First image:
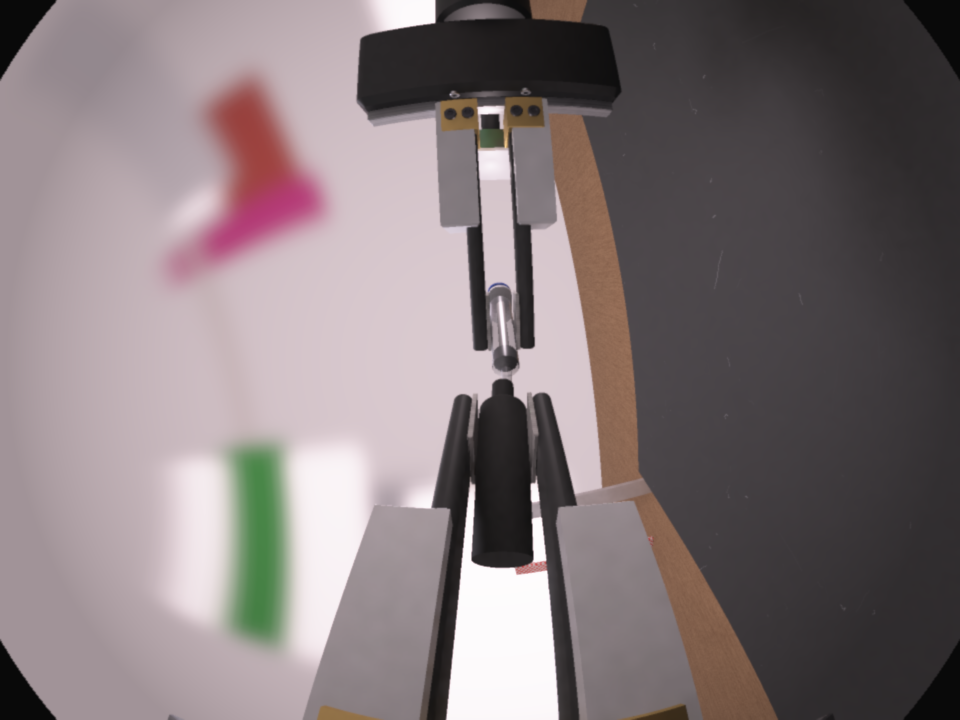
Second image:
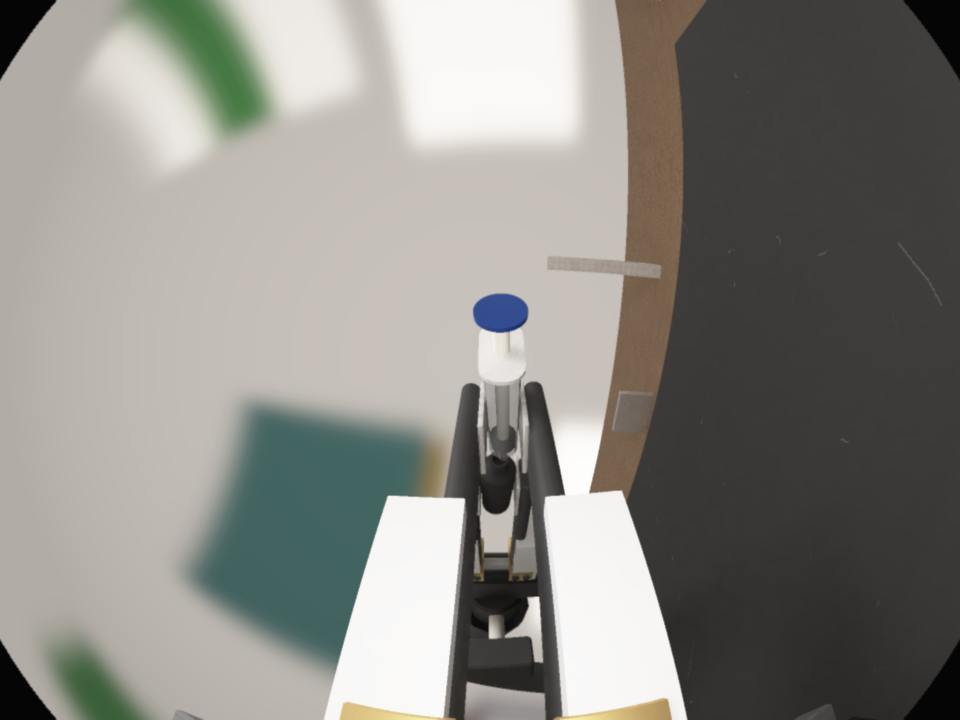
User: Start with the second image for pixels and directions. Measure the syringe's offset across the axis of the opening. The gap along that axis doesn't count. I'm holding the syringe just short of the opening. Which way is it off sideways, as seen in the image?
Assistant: Right.

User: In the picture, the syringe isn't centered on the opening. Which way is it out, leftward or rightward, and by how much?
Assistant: Rightward, 1.9 mm

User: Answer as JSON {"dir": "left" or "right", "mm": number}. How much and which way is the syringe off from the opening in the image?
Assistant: {"dir": "right", "mm": 1.9}

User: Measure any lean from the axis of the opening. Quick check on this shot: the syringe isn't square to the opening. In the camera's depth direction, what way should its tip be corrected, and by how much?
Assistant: Away from the camera, 3°

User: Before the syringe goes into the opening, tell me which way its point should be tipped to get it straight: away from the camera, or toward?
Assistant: Away

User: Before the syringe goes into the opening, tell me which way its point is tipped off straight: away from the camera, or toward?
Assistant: Toward

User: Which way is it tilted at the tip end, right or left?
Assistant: right

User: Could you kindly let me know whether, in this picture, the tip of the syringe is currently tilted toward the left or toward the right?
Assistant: The tip is tilted toward the right.

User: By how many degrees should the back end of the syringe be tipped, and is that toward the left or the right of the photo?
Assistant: 3°, toward the right.
